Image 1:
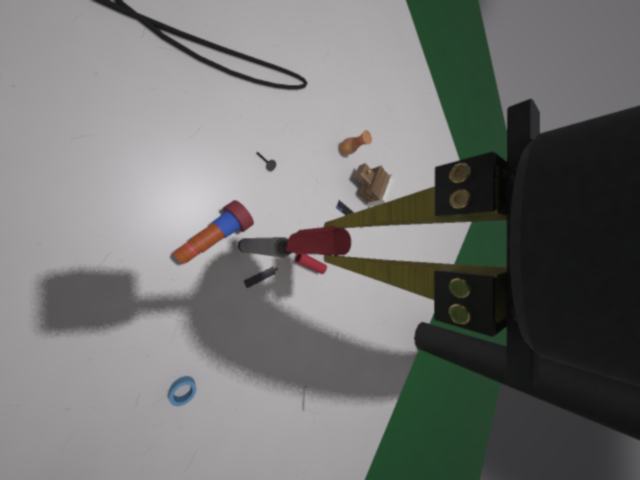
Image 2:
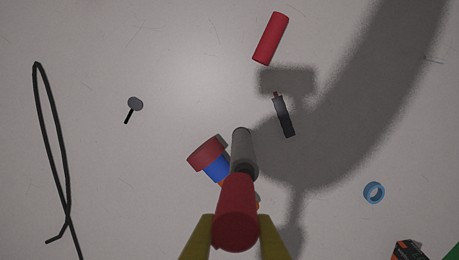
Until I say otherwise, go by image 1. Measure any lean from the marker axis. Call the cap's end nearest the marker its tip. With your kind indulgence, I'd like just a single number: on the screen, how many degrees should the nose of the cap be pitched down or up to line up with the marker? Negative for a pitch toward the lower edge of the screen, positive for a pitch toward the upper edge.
+1.7°

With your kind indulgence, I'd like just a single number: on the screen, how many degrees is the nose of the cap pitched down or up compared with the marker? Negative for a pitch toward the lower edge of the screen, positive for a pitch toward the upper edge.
-1.7°

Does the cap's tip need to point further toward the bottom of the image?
No

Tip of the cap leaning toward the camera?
Yes

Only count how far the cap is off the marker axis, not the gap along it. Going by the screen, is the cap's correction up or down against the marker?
The correction is down on the screen.

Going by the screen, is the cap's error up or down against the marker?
The error is up on the screen.

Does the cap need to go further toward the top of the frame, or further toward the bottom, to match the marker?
Further toward the bottom
